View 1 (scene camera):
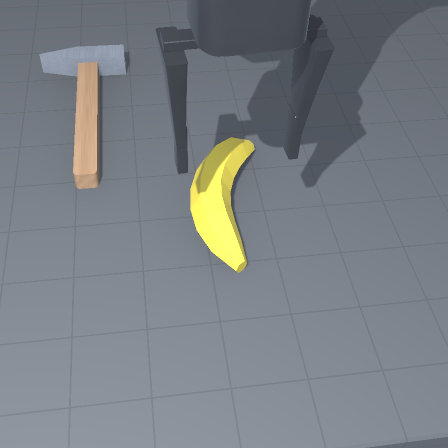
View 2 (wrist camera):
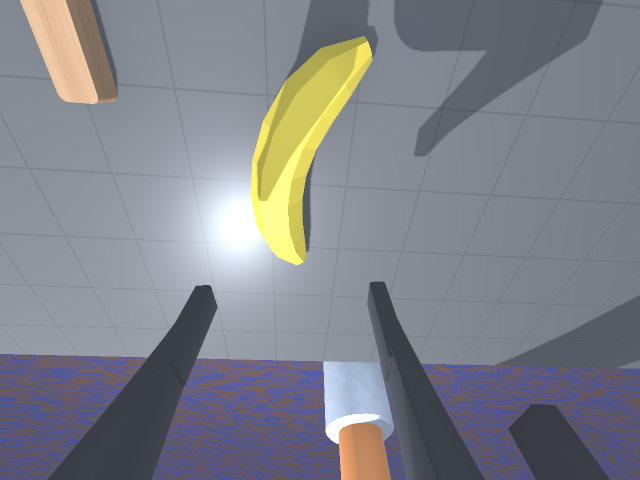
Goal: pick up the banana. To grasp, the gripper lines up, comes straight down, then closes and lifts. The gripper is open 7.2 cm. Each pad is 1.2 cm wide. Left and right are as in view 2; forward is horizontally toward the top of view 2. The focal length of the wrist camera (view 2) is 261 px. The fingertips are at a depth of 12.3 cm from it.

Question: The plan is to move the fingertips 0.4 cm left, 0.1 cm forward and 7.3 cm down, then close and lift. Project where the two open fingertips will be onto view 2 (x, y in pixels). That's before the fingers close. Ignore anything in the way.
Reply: (242, 221) and (344, 219)

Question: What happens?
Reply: It's held firmly, and lifts cleanly.

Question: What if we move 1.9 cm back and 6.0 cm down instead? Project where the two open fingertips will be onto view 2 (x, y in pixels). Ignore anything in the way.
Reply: (248, 255) and (350, 253)

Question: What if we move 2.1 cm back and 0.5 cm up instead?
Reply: (220, 334) and (365, 331)

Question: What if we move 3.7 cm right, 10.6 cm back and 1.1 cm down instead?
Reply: (302, 391) and (401, 388)

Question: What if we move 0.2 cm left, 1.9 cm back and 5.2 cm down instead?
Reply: (242, 261) and (348, 259)

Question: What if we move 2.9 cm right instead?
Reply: (276, 295) and (428, 292)

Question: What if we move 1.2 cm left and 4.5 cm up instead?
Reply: (133, 396) and (355, 391)

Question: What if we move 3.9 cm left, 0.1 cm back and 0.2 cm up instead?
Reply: (127, 302) and (284, 299)

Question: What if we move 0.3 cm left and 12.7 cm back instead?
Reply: (248, 423) and (346, 421)
